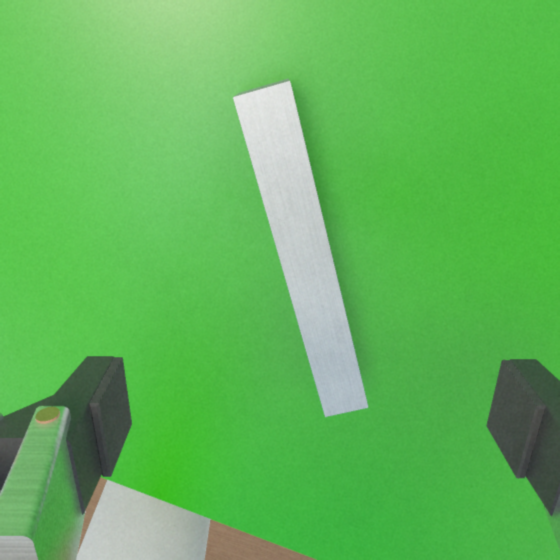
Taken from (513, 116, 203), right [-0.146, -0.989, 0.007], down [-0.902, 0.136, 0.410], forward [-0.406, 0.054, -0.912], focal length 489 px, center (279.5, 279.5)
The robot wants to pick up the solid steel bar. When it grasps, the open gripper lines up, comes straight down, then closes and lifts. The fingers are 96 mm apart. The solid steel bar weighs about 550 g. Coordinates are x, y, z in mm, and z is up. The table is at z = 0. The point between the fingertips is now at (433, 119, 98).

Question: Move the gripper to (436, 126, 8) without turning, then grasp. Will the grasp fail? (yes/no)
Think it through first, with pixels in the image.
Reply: Open fingertips: (169, 258) and (393, 260)
Their height above the table: 8 mm
Way in: clear.
The fingers overlap it by 17 mm from their tips.
Width at the pads: 23 mm
Once gripped, the pads press on it head-on.
Weight: about 550 g
Center of mass: (308, 262), 1 mm horizontally from the middle of where it's gripped
The pads can hold that.
Answer: no
